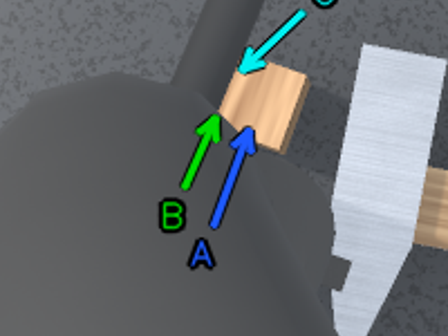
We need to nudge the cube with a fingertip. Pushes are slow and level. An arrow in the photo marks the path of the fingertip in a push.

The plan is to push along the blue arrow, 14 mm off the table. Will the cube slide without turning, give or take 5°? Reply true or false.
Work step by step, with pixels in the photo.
The push goes from (214, 225) to (248, 131).
In the photo, it goes mostly up.
The center of mass is at (258, 103).
The push's line passes through the center of mass.
Pushing up, through the center of mass, slides it with almost no turn.
Answer: true
